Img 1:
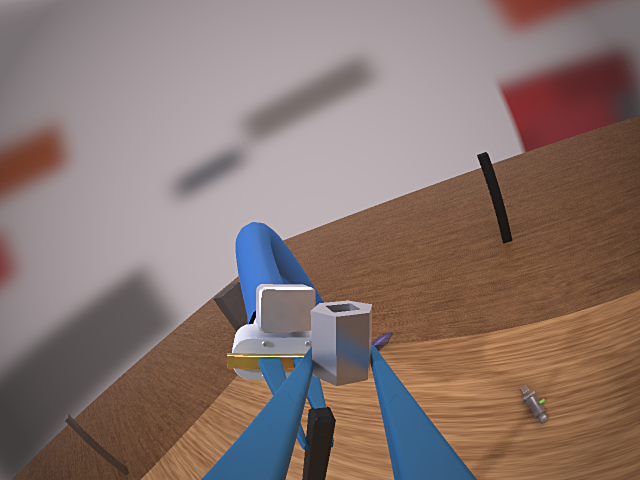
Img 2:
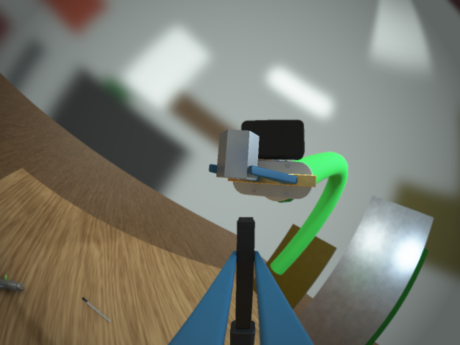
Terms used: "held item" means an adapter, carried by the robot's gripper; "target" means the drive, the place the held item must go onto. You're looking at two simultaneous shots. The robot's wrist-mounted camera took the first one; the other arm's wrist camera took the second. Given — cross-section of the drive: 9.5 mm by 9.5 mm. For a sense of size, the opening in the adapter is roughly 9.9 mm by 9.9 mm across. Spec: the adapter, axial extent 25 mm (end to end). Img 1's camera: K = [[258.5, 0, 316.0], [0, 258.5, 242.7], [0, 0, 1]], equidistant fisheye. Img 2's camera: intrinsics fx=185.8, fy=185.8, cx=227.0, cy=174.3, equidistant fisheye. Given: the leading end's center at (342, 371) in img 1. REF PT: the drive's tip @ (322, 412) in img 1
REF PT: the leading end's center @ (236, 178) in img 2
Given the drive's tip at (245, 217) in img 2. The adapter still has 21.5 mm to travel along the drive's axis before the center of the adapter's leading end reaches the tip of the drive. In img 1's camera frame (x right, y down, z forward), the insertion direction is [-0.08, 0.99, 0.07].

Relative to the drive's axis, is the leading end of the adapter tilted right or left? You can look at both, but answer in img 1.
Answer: right
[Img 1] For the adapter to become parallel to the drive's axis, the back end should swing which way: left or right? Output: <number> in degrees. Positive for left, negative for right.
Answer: -6
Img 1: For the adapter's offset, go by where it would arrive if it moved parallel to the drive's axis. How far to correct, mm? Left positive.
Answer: 5.8 mm
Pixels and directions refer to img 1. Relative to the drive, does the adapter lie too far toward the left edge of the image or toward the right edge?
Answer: It lies too far toward the right edge.
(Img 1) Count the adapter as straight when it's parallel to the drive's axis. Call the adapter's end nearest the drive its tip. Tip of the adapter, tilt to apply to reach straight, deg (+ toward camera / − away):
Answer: -3°
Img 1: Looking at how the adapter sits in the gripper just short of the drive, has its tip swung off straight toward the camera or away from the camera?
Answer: Its tip has swung 3° toward the camera.
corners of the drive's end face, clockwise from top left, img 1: (310, 407), (328, 405), (334, 416), (315, 419)
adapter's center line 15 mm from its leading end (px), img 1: (342, 334)
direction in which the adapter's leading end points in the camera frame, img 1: [0.03, 1.00, 0.00]
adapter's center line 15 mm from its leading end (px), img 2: (238, 152)
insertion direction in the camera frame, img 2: [0.00, 0.99, -0.14]
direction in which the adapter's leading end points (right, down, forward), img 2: [-0.08, 1.00, -0.04]
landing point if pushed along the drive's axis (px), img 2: (236, 217)
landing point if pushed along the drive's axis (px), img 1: (336, 413)
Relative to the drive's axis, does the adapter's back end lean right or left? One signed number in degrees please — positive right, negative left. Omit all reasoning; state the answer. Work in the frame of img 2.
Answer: 5
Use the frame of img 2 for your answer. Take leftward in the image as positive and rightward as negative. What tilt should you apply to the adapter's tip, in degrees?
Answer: -5°
